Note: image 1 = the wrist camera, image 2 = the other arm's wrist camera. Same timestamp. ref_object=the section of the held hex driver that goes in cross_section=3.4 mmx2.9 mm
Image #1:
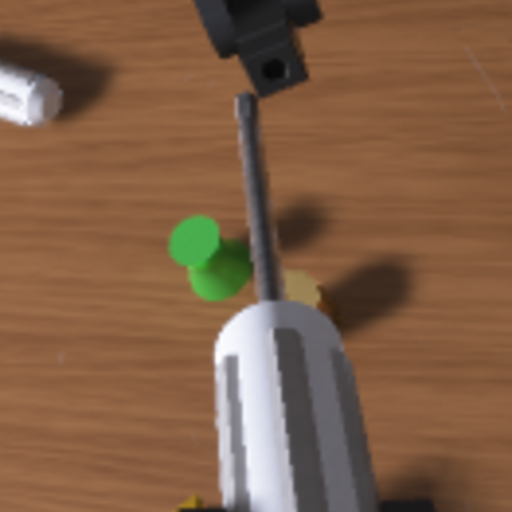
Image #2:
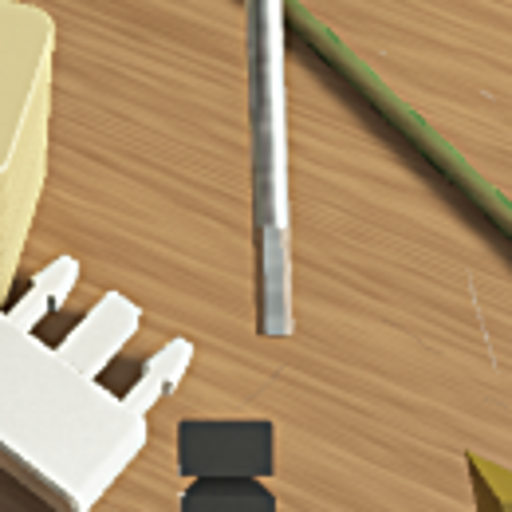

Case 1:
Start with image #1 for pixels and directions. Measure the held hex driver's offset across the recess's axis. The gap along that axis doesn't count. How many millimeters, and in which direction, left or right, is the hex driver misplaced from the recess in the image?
5.0 mm, left
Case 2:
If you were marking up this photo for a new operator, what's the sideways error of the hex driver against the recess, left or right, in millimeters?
Left, 5.0 mm
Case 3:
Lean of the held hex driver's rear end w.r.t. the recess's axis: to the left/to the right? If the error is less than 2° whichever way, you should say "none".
none
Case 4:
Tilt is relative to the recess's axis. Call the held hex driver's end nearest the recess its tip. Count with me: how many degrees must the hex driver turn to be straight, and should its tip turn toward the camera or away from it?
7 degrees, toward the camera.
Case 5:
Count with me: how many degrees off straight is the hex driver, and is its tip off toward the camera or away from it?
7 degrees, away from the camera.
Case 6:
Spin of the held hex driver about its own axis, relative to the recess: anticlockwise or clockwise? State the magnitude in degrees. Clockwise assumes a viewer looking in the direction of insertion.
Hard to tell from this view: somewhere between 22° clockwise and 24° anticlockwise. I'd look again from closer, or from another side.
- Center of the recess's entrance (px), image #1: [275, 71]
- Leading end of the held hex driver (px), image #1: [246, 100]
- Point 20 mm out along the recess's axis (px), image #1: [290, 140]
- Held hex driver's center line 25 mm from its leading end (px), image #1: [256, 174]
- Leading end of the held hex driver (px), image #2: [274, 335]
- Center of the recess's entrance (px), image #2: [223, 419]
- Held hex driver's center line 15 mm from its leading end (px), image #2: [268, 172]
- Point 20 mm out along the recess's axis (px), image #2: [217, 205]
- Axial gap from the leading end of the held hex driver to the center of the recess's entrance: 7.5 mm
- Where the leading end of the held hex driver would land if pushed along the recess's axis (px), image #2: [277, 418]
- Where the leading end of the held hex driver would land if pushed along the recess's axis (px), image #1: [241, 75]
